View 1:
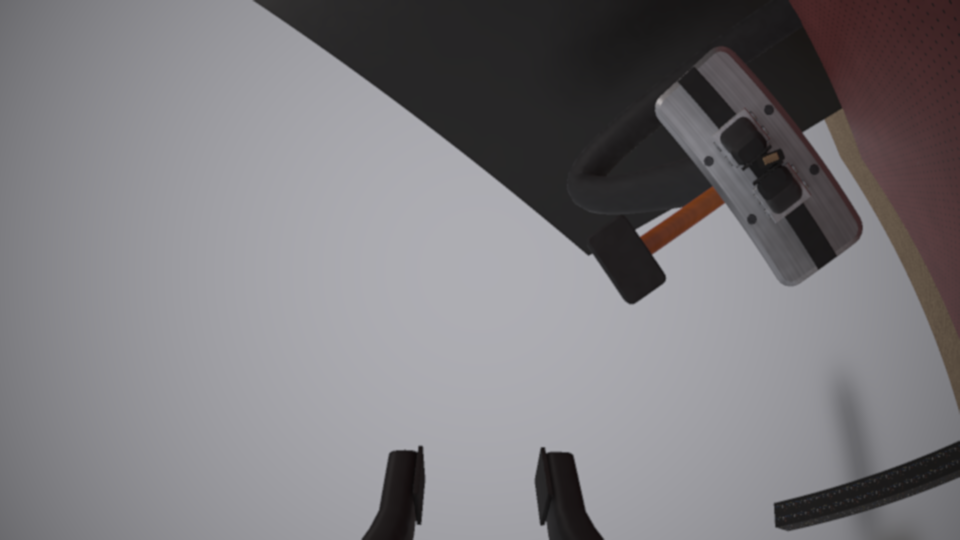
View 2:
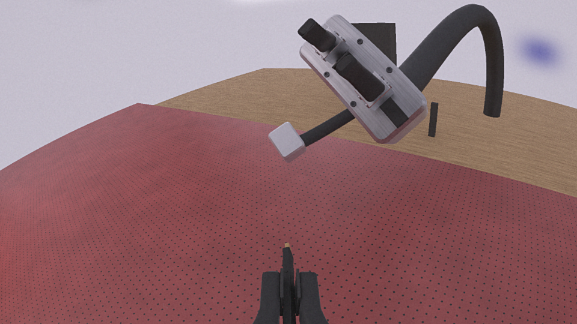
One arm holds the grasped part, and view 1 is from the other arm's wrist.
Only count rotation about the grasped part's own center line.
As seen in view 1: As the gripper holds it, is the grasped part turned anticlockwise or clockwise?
clockwise
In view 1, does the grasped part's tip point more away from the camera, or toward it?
toward
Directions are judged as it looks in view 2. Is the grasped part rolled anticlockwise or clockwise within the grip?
anticlockwise
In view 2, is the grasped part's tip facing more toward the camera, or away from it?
away
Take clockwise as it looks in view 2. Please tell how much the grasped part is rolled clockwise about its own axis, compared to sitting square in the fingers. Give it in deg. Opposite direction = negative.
-17
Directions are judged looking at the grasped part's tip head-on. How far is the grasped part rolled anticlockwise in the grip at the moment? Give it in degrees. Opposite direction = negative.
-17
